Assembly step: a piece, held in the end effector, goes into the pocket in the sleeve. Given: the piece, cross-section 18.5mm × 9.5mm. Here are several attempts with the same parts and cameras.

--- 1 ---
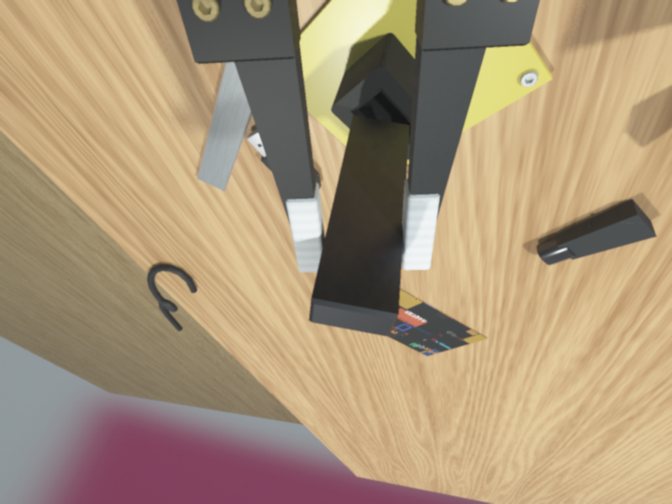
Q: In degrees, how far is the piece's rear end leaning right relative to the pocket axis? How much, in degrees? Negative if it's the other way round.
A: +3

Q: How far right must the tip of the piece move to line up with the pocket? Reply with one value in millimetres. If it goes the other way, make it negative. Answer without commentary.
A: +2.3

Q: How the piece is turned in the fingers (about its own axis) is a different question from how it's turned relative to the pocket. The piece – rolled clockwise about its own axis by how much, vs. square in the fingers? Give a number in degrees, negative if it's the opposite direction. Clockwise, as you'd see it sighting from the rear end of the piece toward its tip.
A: +10
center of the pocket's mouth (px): (387, 123)
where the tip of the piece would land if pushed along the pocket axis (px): (381, 117)

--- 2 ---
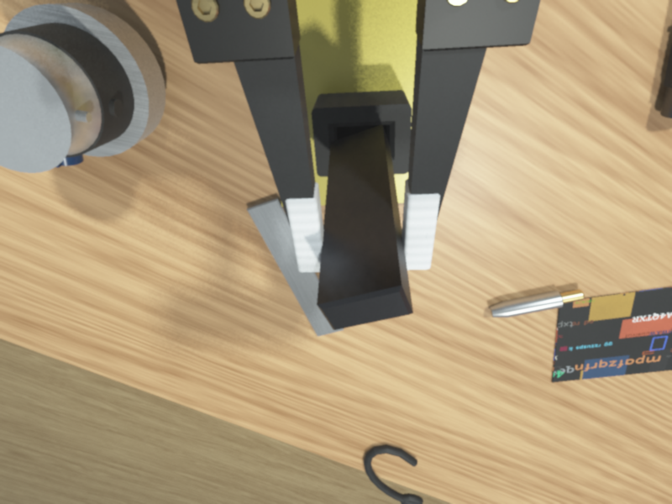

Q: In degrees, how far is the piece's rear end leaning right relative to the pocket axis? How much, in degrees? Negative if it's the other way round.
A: +1

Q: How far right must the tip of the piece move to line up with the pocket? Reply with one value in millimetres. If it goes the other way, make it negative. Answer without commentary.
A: +0.4

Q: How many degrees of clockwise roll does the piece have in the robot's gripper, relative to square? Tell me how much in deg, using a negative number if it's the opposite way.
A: -18
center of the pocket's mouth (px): (361, 142)
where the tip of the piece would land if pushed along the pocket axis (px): (360, 141)

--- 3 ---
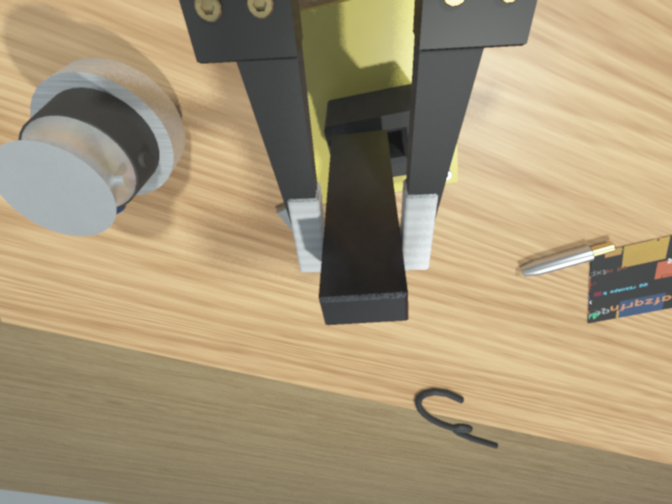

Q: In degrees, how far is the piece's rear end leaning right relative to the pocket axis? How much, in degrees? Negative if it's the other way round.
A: 0

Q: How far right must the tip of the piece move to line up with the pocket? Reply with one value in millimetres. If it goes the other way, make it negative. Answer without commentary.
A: +5.6

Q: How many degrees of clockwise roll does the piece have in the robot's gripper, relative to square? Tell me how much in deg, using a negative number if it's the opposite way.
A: -4
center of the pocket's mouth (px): (376, 150)
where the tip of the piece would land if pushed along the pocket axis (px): (360, 138)

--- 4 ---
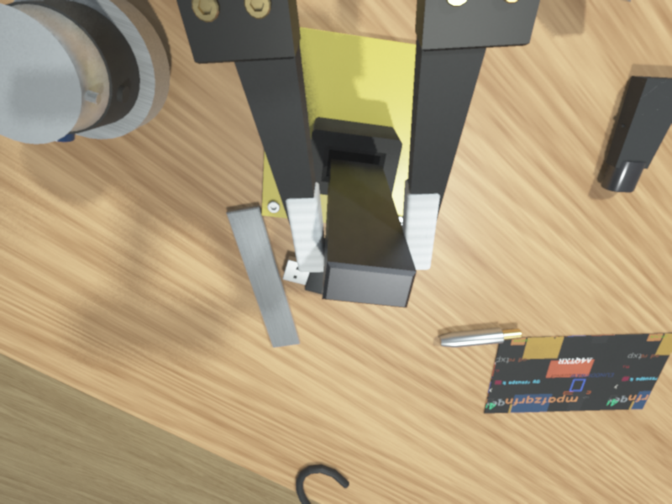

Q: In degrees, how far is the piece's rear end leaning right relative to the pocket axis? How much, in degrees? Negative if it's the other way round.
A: 0

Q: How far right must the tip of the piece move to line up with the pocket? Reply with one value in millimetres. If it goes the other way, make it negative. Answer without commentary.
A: -0.3

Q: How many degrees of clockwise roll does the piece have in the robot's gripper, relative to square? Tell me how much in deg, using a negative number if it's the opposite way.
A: +11
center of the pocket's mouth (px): (353, 167)
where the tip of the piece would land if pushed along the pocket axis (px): (353, 168)

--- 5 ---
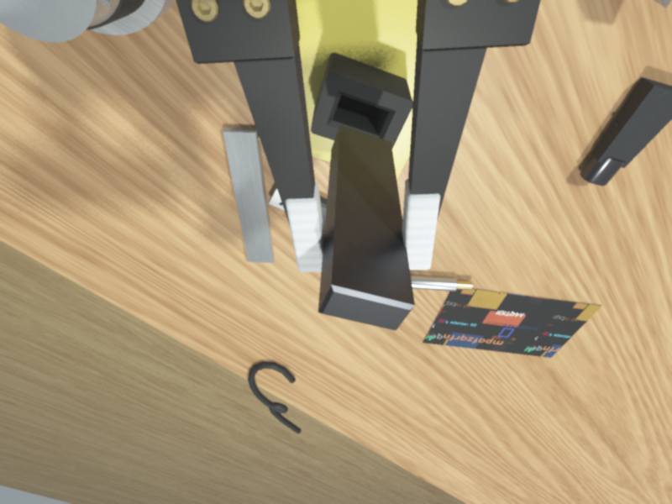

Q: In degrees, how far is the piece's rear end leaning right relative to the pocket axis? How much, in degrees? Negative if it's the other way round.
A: 0

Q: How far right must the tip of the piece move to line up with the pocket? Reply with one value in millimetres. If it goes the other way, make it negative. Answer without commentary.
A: +0.2

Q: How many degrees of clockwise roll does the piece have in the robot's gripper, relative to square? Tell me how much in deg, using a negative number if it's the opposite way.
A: +22
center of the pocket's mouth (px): (360, 117)
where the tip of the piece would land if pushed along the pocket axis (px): (360, 117)

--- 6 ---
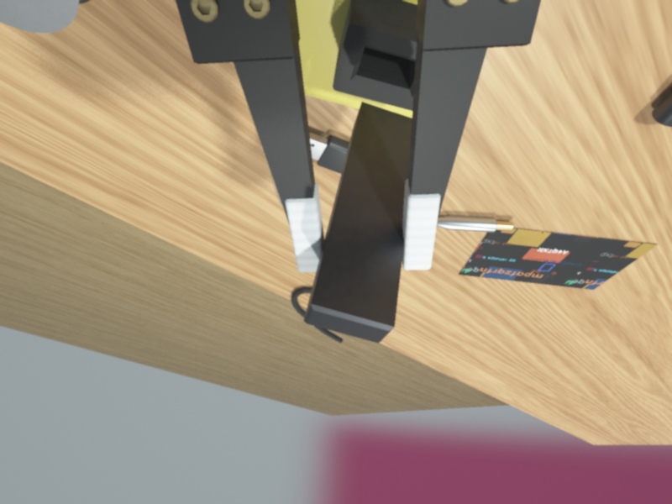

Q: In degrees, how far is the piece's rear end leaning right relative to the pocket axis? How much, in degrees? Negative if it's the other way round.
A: -5

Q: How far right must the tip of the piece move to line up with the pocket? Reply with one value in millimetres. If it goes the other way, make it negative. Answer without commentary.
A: +0.2

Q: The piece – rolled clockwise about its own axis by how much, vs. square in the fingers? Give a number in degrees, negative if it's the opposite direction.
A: +17
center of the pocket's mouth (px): (388, 72)
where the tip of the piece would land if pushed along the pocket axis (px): (387, 83)

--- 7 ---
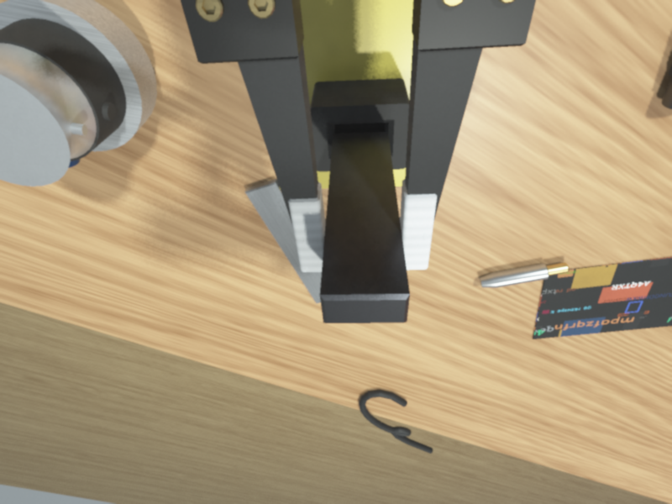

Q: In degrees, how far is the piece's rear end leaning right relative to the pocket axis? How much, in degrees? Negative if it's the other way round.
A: 0

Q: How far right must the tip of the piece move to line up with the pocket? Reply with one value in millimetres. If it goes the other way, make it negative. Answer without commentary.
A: 0.0

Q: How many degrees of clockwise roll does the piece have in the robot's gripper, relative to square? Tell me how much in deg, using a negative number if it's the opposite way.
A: +1
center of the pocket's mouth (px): (360, 139)
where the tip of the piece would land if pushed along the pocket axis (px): (360, 140)

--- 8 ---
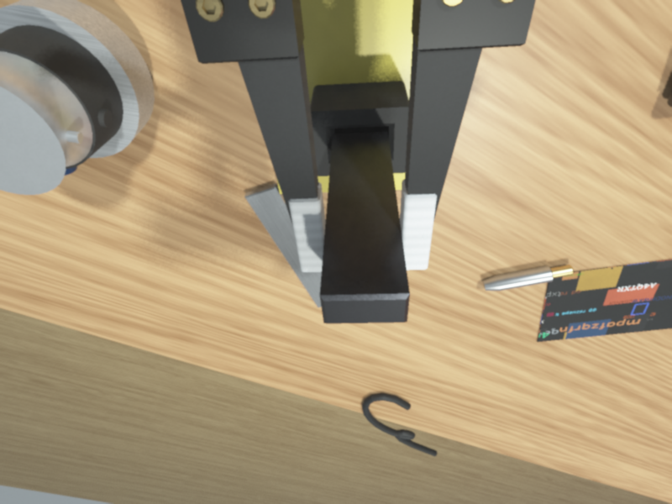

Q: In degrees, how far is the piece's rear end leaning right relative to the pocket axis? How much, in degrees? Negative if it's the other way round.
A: 0

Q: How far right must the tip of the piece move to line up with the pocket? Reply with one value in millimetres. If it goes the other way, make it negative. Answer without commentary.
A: 0.0

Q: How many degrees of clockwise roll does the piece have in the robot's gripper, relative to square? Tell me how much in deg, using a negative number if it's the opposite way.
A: 0
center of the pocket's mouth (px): (360, 144)
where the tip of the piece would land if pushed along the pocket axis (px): (360, 144)
